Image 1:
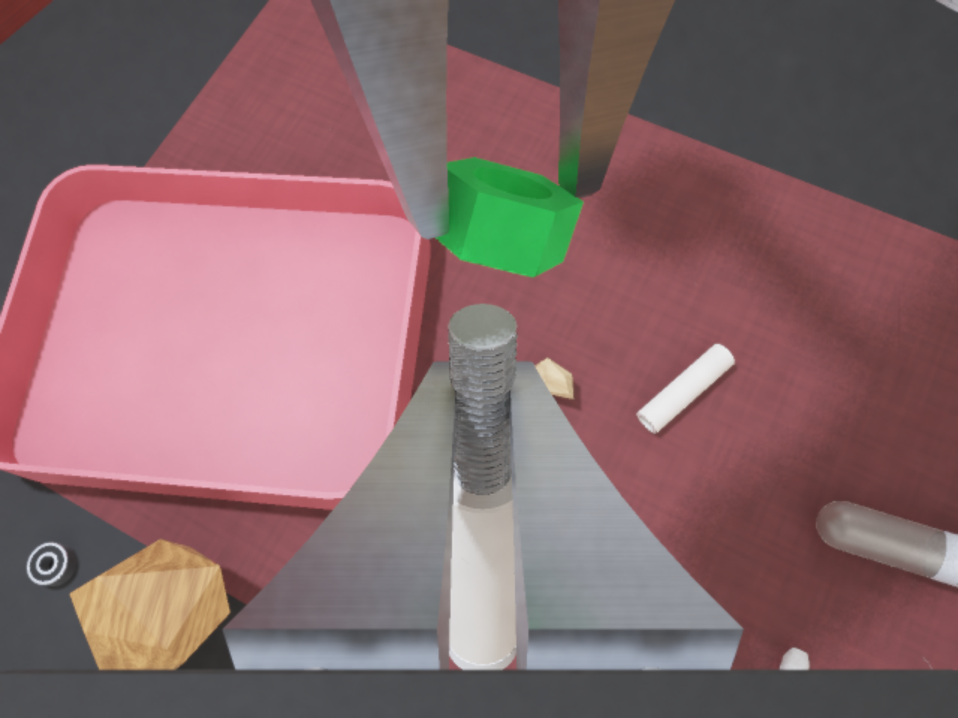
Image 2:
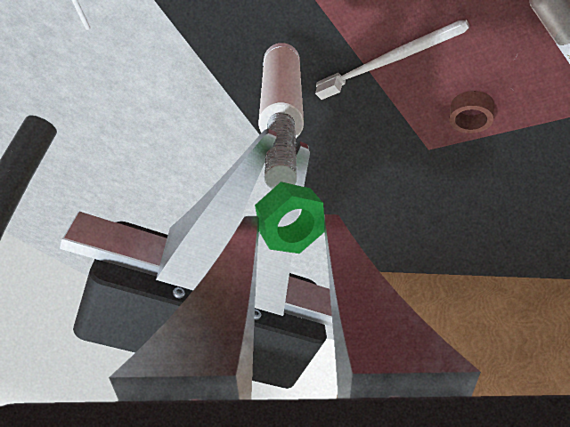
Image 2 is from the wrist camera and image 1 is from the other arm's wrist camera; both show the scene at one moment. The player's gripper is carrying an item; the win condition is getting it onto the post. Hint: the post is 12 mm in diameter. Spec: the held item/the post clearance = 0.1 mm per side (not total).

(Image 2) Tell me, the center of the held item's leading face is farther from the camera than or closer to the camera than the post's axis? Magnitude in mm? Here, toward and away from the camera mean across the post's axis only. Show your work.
Image 2: leading end at (284, 210), post at (280, 178)
Image 1: leading end at (494, 246), post at (482, 324)
Let g be the gap along the axis, d the offset away from image 2's camera, and s the offset to the right in image 2
s ≈ 1.4 mm
In image 2 it looks 10.3 mm out along the axis: 0.57 g + 0.82 d - 0.01 s = 10.3
In image 1 it looks 11.9 mm out along the axis: 0.76 g - 0.59 d + 0.26 s = 11.9
Solving: g = 16.2 mm, d = 1.3 mm
So: Farther, 1.3 mm
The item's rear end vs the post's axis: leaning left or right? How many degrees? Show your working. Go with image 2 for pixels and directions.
Leading end at (284, 210)
10 mm back along its center line: (295, 225)
If it were straight, that would be at (284, 230)
The difference has a component of 11.1 px right
At about 3.22 px/mm, that's 11.1 / 3.22 = 3.4 mm
Its rear end leans asin(3.4 / 10) = 20° that way, so its leading end points left
So: Right, 20°
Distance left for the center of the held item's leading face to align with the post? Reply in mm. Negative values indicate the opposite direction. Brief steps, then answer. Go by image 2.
Leading end at (284, 210), post at (280, 178)
Gap along the axis ≈ 16.2 mm
Pushed straight on, it lands at (284, 181)
Its miss has a component of 3.9 px right
Scale that way ≈ 2.83 px/mm
Offset = 3.9 / 2.83 = 1.4 mm
So: 1.4
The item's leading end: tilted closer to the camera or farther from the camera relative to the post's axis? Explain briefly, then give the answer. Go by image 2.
Leading end at (284, 210)
10 mm back along its center line: (295, 225)
If it were straight, that would be at (284, 230)
The difference has a component of 3.1 px closer to the camera
At about 2.43 px/mm, that's 3.1 / 2.43 = 1.3 mm
Its rear end leans asin(1.3 / 10) = 7° that way, so its leading end points farther from the camera
So: Farther
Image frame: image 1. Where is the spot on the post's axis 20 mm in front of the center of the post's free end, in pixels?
(482, 223)
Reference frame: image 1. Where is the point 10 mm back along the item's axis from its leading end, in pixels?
(512, 184)
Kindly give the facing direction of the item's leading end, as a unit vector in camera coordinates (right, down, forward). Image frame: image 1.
[-0.26, 0.85, 0.45]
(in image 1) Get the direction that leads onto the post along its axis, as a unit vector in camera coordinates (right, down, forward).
[0.00, 0.73, 0.69]
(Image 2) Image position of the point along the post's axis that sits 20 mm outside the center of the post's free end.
(280, 214)
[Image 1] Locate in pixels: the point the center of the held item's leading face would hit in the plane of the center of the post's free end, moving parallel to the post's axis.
(493, 326)
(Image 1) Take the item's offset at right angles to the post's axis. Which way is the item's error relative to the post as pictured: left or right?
Right
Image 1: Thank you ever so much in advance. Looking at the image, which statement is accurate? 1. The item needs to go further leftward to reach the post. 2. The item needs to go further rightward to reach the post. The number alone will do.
1
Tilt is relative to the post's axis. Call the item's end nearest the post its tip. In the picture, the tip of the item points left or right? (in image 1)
left
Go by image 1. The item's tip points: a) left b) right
a
